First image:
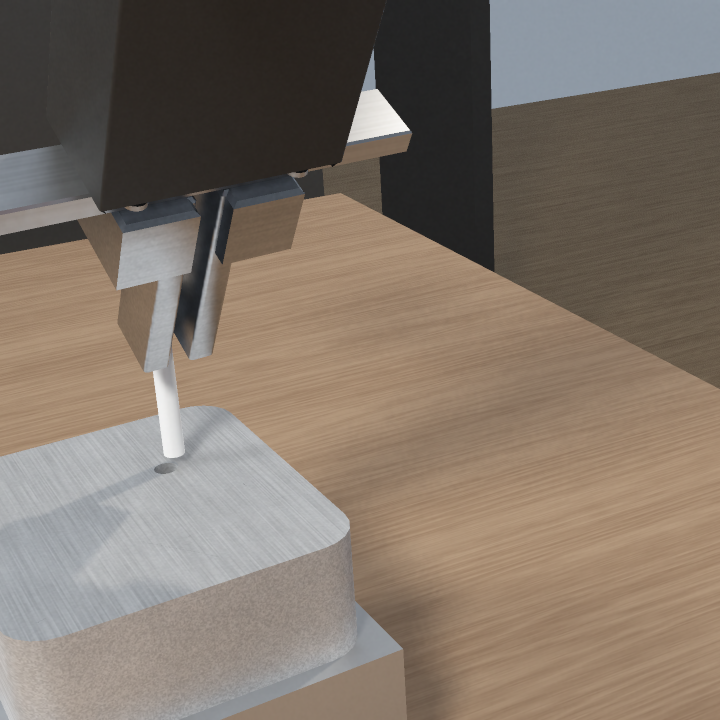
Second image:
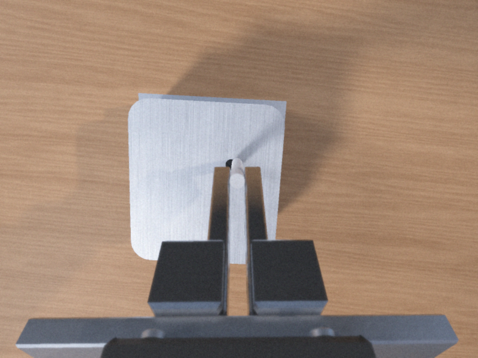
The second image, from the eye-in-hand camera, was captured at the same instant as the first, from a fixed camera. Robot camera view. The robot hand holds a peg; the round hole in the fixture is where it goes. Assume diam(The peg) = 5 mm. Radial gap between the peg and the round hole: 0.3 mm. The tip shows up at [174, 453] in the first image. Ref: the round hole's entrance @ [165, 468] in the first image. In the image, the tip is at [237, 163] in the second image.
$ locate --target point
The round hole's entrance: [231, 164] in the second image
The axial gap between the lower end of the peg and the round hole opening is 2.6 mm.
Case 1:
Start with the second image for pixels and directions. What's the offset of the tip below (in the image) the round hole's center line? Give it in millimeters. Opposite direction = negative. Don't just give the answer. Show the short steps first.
Tip at [237, 163], round hole at [231, 164]
Gap along the axis ≈ 2.6 mm
Pushed straight in, it lands at [237, 162]
Its miss has a component of 2.3 px toward the top of the picture
Scale that way ≈ 1.99 px/mm
Offset = 2.3 / 1.99 = 1.2 mm
Answer: -1.2

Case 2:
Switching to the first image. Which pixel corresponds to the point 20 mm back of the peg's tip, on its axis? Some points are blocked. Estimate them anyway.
[164, 376]

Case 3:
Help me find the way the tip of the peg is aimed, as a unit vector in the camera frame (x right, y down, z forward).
[0.06, 0.92, 0.38]

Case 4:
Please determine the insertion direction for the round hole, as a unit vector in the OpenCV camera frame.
[0.06, 0.92, 0.38]

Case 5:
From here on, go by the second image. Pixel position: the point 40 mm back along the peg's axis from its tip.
[237, 179]

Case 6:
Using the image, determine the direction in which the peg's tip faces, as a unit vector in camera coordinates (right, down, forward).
[-0.01, -0.19, 0.98]

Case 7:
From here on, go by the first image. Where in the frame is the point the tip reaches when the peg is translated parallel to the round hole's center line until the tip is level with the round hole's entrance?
[175, 462]

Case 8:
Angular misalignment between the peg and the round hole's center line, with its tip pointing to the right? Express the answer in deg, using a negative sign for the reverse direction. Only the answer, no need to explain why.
0

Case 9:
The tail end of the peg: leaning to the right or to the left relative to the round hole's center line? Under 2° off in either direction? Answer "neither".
neither
